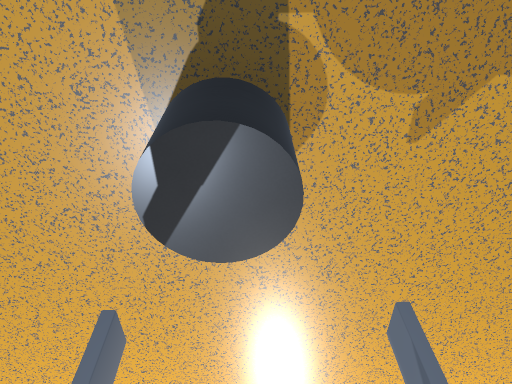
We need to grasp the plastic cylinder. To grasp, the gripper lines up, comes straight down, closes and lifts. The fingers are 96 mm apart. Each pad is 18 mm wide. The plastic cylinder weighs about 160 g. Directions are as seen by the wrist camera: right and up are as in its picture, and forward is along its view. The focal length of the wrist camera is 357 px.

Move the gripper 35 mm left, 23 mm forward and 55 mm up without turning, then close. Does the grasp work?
No.

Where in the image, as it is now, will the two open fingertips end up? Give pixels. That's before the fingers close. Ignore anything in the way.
[59, 175] and [286, 169]

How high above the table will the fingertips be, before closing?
36 mm

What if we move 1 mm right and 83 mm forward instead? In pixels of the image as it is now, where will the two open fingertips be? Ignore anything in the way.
[177, 273] and [339, 268]

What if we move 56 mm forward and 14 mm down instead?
[163, 313] and [349, 307]

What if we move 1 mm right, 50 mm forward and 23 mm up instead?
[161, 241] and [354, 236]
